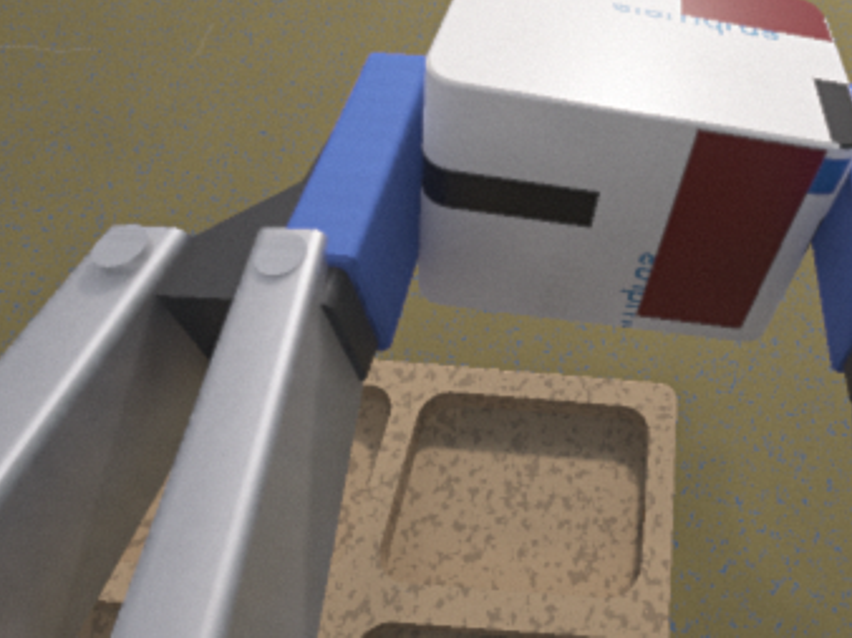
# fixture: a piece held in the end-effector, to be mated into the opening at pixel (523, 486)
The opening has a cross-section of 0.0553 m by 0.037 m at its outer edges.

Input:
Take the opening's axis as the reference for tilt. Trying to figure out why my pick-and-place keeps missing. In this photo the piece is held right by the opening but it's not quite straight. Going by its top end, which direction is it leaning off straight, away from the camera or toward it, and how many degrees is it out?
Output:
Away from the camera, 7.3°

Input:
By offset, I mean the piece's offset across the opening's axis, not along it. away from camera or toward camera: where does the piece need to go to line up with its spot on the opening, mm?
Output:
toward camera, 11.6 mm

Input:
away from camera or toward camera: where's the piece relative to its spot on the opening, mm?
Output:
away from camera, 11.6 mm

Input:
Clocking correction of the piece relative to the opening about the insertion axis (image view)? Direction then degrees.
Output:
CW 1.8 deg

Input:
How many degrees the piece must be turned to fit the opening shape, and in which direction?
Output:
1.8° clockwise

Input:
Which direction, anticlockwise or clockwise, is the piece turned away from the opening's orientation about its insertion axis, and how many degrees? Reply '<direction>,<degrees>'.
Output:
anticlockwise,1.8

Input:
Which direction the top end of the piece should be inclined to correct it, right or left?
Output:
It should be inclined to the left.

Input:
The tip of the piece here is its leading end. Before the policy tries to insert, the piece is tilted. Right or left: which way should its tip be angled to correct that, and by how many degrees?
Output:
Right, 9.1 degrees

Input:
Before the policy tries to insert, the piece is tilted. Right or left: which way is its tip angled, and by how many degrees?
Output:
Left, 9.1 degrees

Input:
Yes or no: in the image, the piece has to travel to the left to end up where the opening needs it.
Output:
Yes
